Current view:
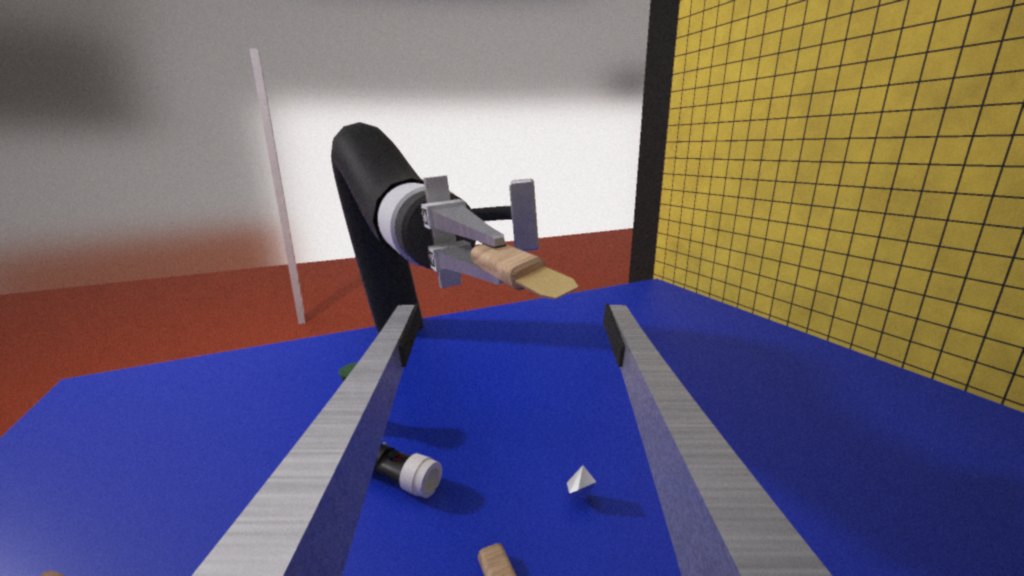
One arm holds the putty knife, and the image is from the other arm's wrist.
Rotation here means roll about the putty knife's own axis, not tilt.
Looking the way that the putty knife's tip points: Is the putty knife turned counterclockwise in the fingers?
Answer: no

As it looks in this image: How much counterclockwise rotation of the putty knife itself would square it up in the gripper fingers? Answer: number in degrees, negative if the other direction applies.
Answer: -13
